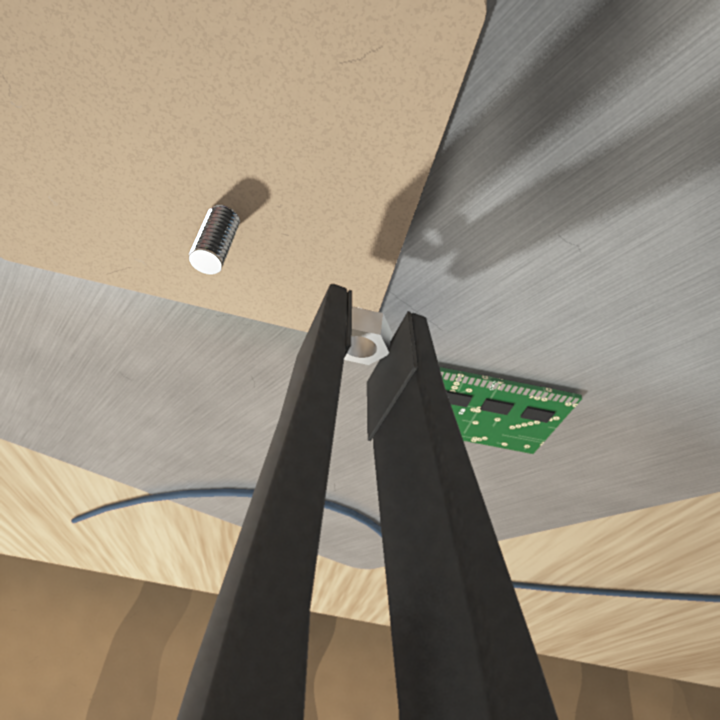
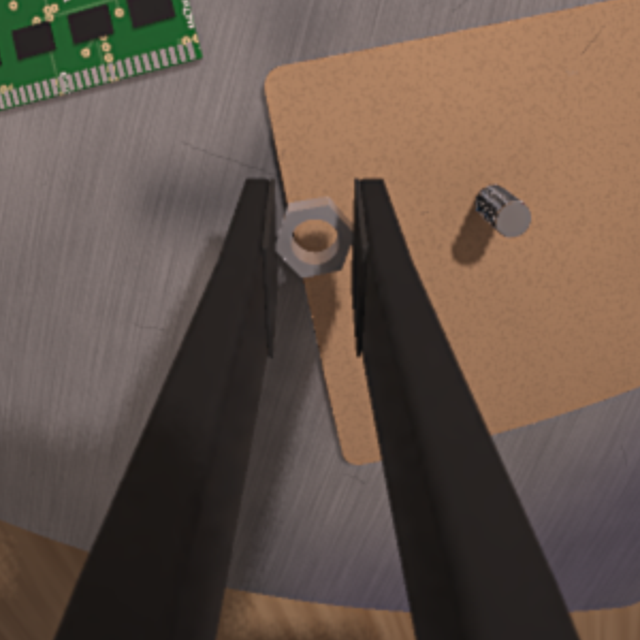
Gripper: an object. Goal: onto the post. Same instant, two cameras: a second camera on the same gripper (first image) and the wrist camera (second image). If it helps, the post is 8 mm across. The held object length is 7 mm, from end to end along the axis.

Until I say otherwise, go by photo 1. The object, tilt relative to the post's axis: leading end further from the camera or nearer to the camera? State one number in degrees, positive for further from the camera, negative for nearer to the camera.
0
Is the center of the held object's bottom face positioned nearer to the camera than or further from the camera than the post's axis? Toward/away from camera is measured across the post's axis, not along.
further
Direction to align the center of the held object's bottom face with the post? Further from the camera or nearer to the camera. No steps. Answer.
nearer
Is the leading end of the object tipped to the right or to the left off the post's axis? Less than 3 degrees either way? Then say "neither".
neither
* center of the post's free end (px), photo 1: (205, 262)
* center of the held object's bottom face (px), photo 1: (362, 325)
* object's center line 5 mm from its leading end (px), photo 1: (360, 341)
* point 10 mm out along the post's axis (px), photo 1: (192, 294)
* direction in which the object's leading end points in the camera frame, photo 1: [0.12, -0.81, 0.57]
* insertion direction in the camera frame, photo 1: [0.14, -0.81, 0.58]
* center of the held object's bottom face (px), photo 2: (314, 231)
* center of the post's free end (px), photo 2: (514, 220)
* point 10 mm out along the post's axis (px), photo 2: (531, 234)
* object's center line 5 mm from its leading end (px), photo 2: (314, 239)
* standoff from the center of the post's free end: 1 mm
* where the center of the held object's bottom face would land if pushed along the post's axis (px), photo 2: (314, 229)
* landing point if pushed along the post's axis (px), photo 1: (363, 321)
